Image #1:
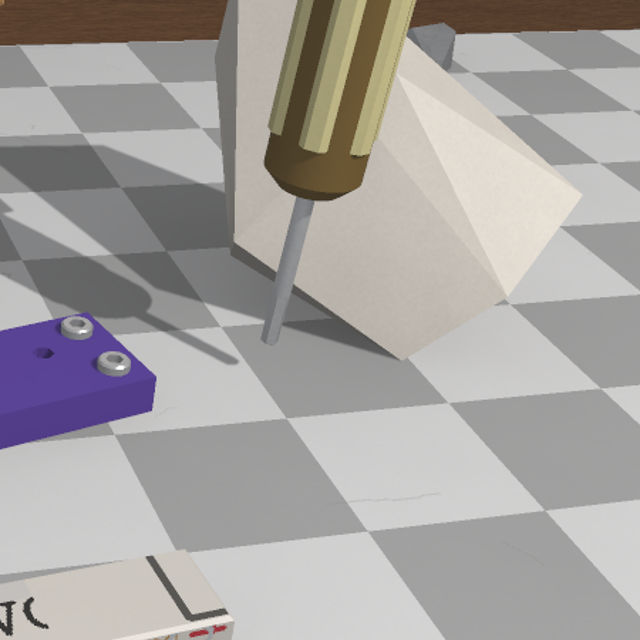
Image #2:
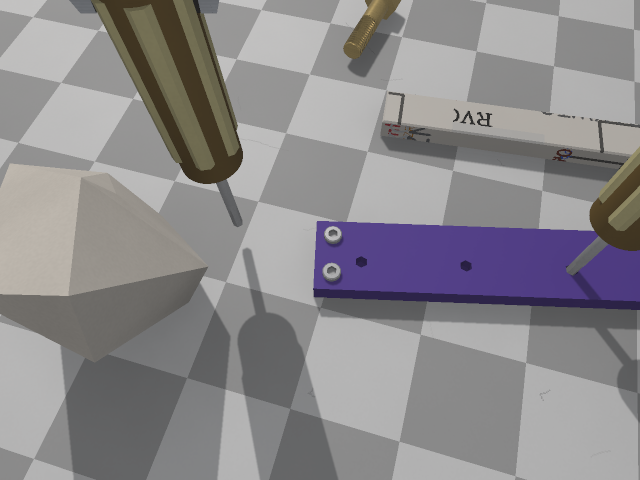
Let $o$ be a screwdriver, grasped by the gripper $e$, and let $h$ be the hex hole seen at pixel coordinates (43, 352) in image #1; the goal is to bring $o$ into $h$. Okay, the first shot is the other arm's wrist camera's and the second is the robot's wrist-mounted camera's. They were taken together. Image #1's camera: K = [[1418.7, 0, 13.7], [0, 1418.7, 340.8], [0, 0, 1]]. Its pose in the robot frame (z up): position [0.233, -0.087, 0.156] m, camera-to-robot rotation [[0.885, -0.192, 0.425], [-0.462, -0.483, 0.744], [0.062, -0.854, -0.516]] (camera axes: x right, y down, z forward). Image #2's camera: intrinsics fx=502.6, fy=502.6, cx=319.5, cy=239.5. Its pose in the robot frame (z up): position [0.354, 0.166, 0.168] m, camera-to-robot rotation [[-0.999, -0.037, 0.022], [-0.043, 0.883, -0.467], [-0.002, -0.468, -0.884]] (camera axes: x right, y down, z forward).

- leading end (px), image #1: (268, 341)
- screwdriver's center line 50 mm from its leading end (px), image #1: (335, 83)
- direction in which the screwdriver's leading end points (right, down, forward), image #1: [-0.13, 0.85, 0.50]
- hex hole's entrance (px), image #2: (361, 261)
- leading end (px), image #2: (238, 223)
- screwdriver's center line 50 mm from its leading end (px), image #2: (195, 116)
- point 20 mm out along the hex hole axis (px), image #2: (366, 231)
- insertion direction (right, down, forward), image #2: [0.00, 0.47, 0.88]
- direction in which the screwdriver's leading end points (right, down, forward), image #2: [0.07, 0.49, 0.87]
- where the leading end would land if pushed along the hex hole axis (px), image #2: (238, 223)
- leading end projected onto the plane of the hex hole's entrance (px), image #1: (268, 342)
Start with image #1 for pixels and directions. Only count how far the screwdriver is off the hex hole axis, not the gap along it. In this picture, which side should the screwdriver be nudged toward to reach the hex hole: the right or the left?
It should be nudged toward the left.
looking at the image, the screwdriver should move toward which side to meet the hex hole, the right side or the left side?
the left side
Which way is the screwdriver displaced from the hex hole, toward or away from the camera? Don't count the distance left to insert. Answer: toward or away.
away
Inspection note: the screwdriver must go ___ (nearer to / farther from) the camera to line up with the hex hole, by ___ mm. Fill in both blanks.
Nearer to, 14.2 mm
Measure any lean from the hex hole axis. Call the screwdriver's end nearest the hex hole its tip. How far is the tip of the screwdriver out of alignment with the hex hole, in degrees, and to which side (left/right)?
4 degrees, left
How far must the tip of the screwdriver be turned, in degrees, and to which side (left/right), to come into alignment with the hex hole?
4 degrees, right
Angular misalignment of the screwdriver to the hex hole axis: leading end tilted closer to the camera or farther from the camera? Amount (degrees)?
closer, 1°
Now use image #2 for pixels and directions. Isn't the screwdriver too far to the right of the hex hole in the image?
No
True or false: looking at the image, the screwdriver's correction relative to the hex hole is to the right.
True
